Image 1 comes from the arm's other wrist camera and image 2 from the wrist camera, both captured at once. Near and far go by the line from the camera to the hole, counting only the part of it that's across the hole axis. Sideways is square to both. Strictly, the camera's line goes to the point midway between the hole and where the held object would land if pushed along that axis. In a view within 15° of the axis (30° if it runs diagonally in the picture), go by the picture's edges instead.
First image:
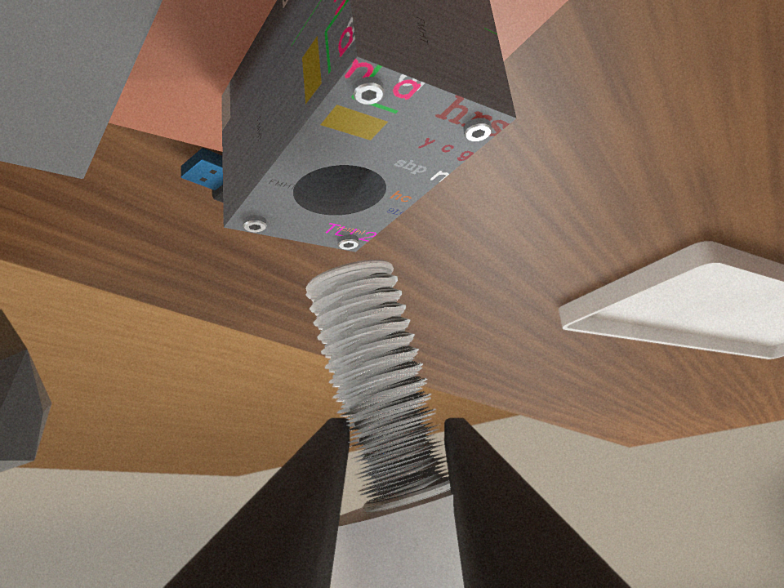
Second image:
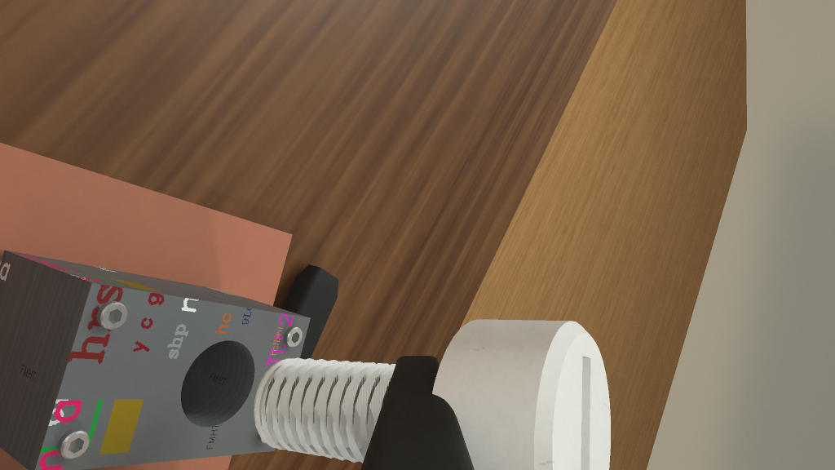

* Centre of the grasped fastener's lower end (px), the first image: [349, 276]
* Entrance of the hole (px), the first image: [340, 191]
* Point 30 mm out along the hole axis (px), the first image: [352, 317]
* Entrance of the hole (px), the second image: [219, 383]
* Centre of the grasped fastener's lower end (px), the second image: [284, 402]
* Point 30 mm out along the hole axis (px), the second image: [310, 424]
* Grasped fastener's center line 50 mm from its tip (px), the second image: [491, 425]
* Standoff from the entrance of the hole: 19.6 mm
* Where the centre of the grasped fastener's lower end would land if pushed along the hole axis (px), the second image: [227, 377]
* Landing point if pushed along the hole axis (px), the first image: [341, 197]
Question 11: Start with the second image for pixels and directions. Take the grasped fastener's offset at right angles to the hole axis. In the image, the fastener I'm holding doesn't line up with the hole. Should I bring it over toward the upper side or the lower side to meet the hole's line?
lower
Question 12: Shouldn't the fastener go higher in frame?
No
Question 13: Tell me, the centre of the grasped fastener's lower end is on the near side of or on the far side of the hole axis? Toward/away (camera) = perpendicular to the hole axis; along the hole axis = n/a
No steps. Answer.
Far side
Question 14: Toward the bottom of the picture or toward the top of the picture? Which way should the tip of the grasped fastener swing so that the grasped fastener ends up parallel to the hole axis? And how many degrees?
Up, 12°
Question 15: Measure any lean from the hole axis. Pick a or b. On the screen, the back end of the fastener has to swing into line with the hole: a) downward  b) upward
a
